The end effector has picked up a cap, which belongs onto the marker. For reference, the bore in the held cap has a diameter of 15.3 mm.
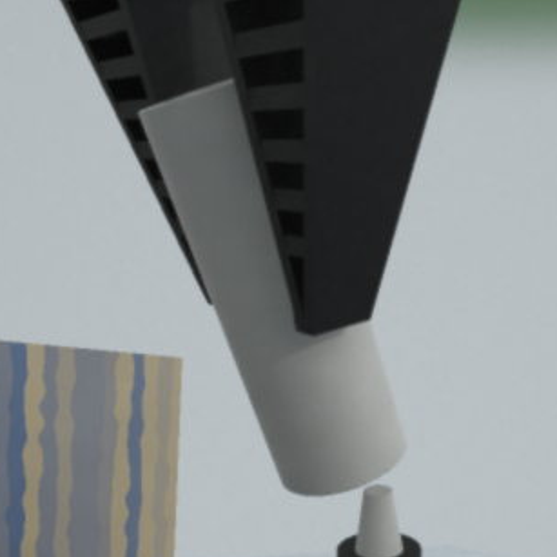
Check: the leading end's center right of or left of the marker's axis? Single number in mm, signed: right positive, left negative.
-5
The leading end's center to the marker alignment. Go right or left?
Right
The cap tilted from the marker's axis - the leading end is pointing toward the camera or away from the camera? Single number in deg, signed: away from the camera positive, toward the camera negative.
6.2
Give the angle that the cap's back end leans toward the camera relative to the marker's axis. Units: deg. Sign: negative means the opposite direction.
6.2
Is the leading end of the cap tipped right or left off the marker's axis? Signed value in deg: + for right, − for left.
15.4
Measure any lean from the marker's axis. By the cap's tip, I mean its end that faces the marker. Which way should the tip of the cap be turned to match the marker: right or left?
Left
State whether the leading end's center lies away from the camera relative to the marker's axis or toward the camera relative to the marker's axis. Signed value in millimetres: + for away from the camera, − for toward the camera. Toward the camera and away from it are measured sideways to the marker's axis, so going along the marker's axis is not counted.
3
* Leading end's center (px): [344, 461]
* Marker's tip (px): [377, 490]
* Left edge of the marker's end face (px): [363, 490]
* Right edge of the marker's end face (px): [392, 489]
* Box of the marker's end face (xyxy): [363, 484, 392, 495]
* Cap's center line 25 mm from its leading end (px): [288, 300]
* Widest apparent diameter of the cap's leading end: 132 px
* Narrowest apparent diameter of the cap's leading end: 56 px
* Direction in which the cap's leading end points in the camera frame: [0.28, 0.84, 0.45]
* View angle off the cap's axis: 64.8 degrees
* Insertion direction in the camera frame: [0.02, 0.93, 0.37]
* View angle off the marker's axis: 67.8 degrees
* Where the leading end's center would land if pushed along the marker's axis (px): [345, 483]
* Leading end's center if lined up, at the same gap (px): [377, 467]
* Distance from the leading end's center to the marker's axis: 5 mm
